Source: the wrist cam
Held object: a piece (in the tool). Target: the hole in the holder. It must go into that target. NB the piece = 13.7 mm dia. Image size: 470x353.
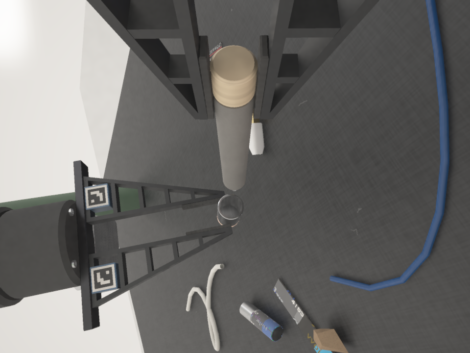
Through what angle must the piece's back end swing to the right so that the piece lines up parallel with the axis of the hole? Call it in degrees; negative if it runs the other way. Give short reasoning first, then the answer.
Leading end at (234,190)
50 mm back along its center line: (234,166)
If it were straight, that would be at (240,165)
The difference has a component of 6.1 px to the left
At about 1.86 px/mm, that's 6.1 / 1.86 = 3.3 mm
Its back end leans asin(3.3 / 50) = 4° that way, so its leading end points to the right
Answer: 4
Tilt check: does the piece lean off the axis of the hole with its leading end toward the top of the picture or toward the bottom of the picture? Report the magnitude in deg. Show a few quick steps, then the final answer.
Leading end at (234,190)
50 mm back along its center line: (234,166)
If it were straight, that would be at (240,165)
The difference has a component of 0.9 px toward the bottom of the picture
At about 1.75 px/mm, that's 0.9 / 1.75 = 0.5 mm
Its back end leans asin(0.5 / 50) = 1° that way, so its leading end points toward the top of the picture
Answer: up, 1°
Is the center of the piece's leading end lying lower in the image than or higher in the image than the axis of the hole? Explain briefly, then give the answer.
Leading end at (234,190), hole at (230,206)
Gap along the axis ≈ 5.1 mm
Pushed straight in, it lands at (233,192)
Its miss has a component of 13.8 px toward the top of the picture
Scale that way ≈ 1.4 px/mm
Offset = 13.8 / 1.4 = 9.9 mm
Answer: higher
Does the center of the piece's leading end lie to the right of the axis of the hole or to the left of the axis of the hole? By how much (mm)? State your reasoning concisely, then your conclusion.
Leading end at (234,190), hole at (230,206)
Gap along the axis ≈ 5.1 mm
Pushed straight in, it lands at (233,192)
Its miss has a component of 2.9 px to the right
Scale that way ≈ 1.44 px/mm
Offset = 2.9 / 1.44 = 2.0 mm
Answer: right, 2.0 mm
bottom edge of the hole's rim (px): (230,217)
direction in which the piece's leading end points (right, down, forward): [0.01, 0.31, 0.95]
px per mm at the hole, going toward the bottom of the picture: 1.4
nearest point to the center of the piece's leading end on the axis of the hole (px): (231,204)
